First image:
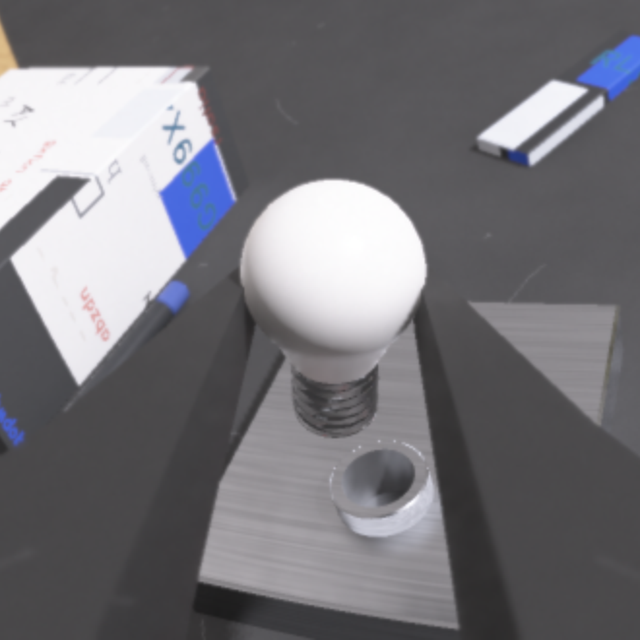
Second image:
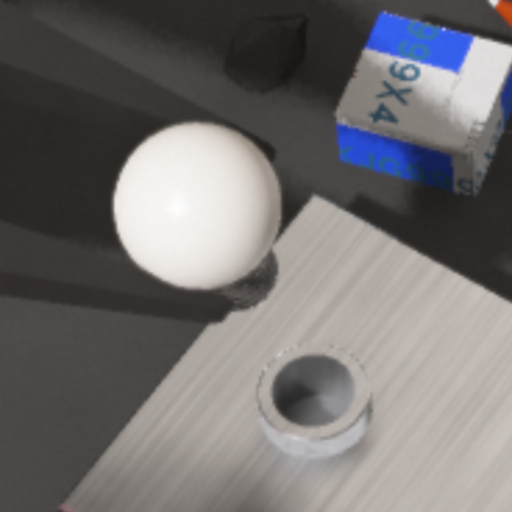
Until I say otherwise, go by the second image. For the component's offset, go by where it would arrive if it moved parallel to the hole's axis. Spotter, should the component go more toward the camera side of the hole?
Yes
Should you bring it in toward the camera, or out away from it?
In toward the camera
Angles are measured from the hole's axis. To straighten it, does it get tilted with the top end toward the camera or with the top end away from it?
Top away
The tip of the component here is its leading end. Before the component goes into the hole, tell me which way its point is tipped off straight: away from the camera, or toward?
Away
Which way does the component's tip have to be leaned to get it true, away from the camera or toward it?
Toward
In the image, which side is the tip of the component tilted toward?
Right
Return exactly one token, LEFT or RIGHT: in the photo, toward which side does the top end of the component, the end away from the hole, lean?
LEFT
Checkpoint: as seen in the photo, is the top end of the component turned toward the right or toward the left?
left
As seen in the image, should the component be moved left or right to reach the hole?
Right
